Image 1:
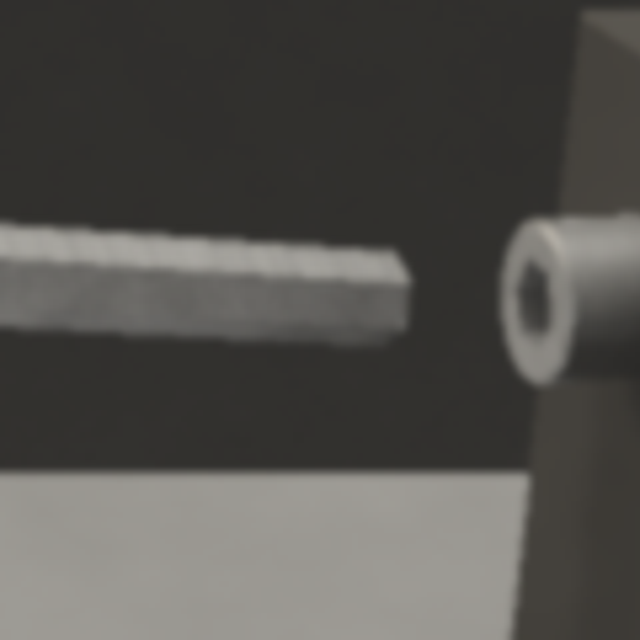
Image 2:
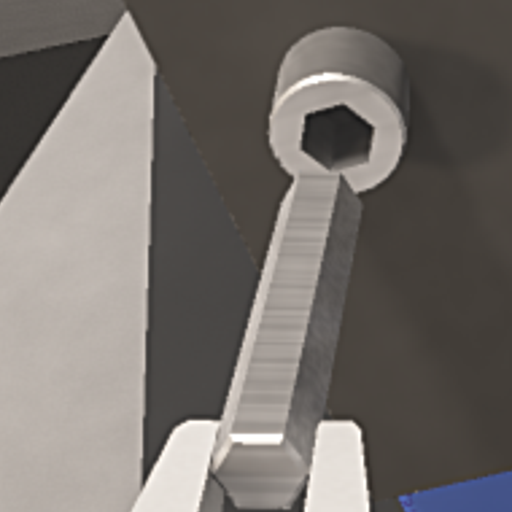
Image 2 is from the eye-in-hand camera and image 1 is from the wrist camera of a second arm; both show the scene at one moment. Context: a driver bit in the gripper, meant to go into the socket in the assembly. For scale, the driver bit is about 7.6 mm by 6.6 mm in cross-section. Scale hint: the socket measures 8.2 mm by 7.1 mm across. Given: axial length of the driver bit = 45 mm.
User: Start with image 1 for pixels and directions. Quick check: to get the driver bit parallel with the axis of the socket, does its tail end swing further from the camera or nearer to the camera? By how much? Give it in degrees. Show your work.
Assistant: If it were straight, the driver bit would be seen about 68° from end-on
It's seen about 65° from end-on
Its tail end leans 68 - 65 = 3° nearer to the camera, so its tip points further from the camera
So: Further, 3 degrees

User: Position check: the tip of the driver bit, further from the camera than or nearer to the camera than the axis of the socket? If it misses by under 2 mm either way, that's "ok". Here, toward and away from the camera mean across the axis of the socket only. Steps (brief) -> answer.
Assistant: Image 1: tip at x=393, y=300, socket at x=534, y=304
Image 2: tip at x=322, y=201, socket at x=337, y=138
Let g be the gap along the axis, d the offset away from image 1's camera, and s the offset downward in image 1
s ≈ -1.0 mm
In image 1 it looks 11.8 mm out along the axis: 0.91 g + 0.41 d = 11.8
In image 2 it looks -0.5 mm across the axis (right is positive): -0.65 d + 0.76 s = -0.5
Solving: g = 13.1 mm, d = -0.4 mm
So: ok

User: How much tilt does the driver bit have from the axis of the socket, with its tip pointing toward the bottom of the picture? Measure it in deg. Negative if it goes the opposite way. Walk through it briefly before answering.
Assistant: Tip at x=393, y=300
30 mm back along its center line: x=52, y=279
If it were straight, that would be at x=47, y=320
The difference has a component of 39.9 px toward the top of the picture
At about 12.82 px/mm, that's 39.9 / 12.82 = 3.1 mm
Its tail end leans asin(3.1 / 30) = 6° that way, so its tip points toward the bottom of the picture
So: 6

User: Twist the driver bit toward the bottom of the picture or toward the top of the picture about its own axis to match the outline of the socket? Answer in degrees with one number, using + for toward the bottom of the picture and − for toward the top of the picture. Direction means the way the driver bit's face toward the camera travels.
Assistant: -18

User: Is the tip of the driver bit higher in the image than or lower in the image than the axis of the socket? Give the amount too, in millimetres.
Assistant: Higher, 1.0 mm

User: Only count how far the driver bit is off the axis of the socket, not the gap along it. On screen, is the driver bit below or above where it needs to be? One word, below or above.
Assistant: above
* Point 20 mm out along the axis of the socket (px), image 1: x=316, y=316
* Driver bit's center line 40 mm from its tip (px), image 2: x=267, y=439
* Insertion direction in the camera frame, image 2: [0.00, -0.68, 0.73]
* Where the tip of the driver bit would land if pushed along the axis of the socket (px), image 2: x=333, y=129
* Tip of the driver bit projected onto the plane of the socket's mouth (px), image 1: x=535, y=292

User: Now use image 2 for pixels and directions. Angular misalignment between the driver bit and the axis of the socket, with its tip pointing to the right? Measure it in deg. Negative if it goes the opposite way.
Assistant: 2
